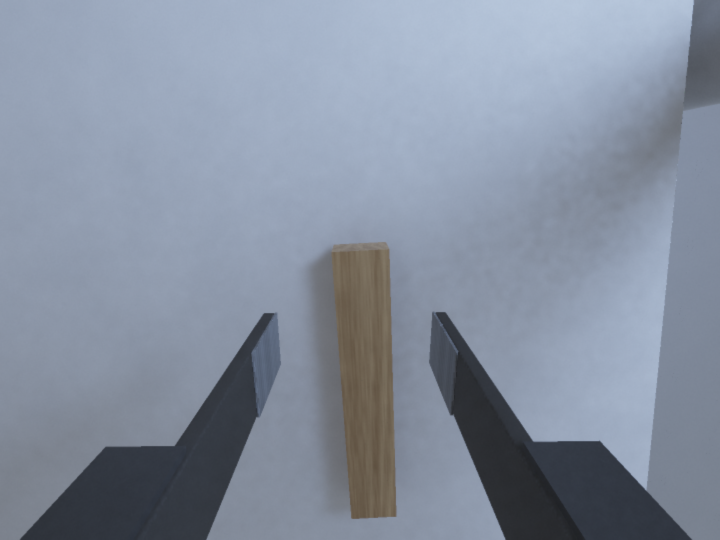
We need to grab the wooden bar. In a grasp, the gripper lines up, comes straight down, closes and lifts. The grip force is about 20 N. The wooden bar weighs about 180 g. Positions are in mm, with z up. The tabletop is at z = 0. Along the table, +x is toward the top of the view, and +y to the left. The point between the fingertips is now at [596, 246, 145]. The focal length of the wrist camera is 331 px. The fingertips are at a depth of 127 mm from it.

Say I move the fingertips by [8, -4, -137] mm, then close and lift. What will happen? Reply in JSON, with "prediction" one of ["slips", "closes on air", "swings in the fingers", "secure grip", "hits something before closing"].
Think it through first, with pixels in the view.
Open fingertips: [322, 247] and [397, 246]
Their height above the table: 8 mm
Way in: clear.
The fingers overlap it by 20 mm from their tips.
Width at the pads: 41 mm
Once gripped, the pads press on it head-on.
Weight: about 180 g
Center of mass: [367, 390], 122 mm horizontally from the middle of where it's gripped
The pads can hold that.
Answer: {"prediction": "secure grip"}
